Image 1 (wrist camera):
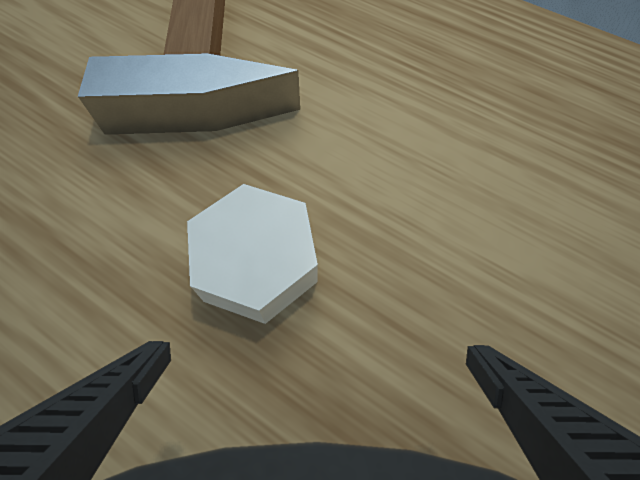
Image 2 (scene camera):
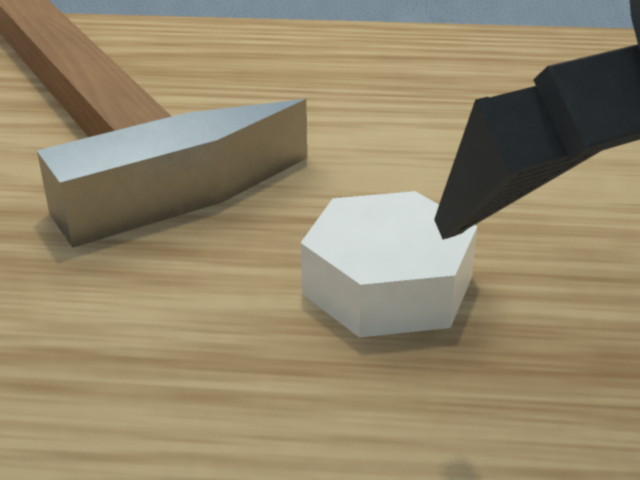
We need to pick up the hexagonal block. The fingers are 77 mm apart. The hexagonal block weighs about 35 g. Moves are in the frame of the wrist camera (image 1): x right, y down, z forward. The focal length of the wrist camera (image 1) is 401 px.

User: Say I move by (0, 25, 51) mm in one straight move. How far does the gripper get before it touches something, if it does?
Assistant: About 53 mm

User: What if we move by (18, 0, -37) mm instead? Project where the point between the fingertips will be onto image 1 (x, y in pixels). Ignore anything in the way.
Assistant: (421, 416)
